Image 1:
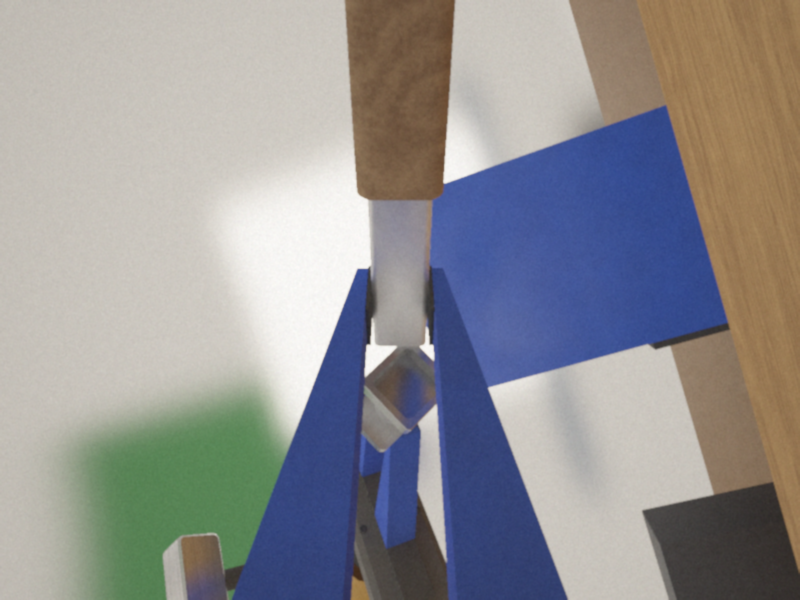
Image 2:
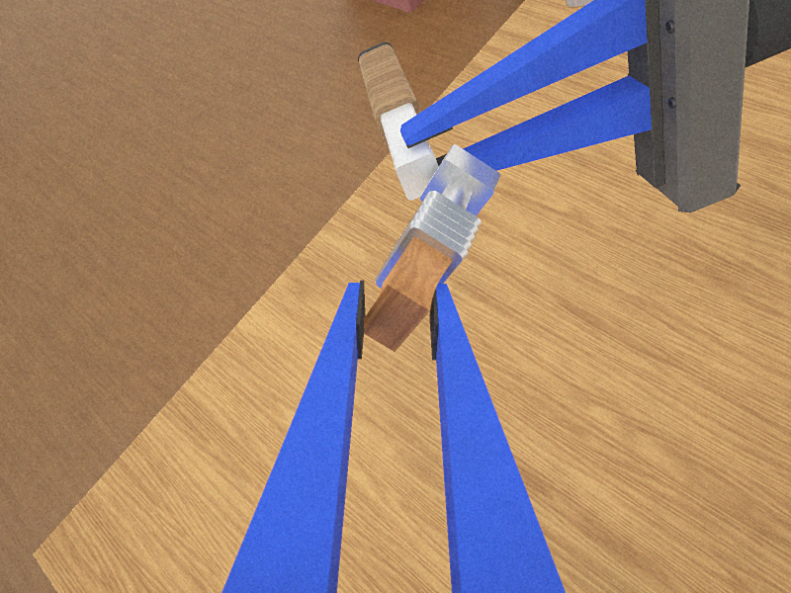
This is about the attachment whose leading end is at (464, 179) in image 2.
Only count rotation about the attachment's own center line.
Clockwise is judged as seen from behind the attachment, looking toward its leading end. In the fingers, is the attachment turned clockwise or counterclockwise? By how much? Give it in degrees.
clockwise, 25°
